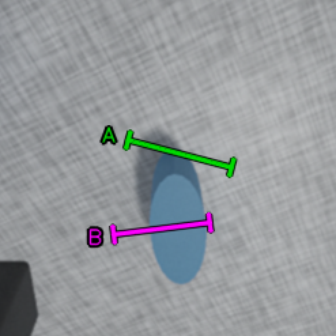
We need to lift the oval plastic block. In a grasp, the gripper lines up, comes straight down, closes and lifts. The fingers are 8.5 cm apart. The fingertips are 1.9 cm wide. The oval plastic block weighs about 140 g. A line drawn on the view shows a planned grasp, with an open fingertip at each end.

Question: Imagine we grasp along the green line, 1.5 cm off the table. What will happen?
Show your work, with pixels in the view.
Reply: Open fingertips: (128, 140) and (231, 167)
Way in: clear.
The fingers overlap it by 3.0 cm from their tips.
They meet a corner or a slope.
That's too steep for friction to hold.
Answer: It slips out as the fingers close.
